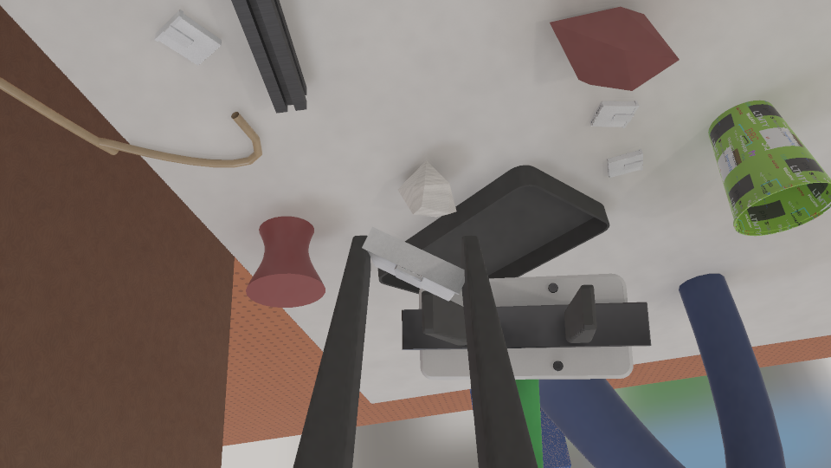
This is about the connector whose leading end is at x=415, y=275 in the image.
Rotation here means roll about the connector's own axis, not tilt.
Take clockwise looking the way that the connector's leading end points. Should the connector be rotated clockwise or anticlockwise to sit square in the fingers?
Anticlockwise
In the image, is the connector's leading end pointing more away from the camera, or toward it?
Away
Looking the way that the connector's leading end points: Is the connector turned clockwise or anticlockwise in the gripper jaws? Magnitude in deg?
Clockwise, 25°
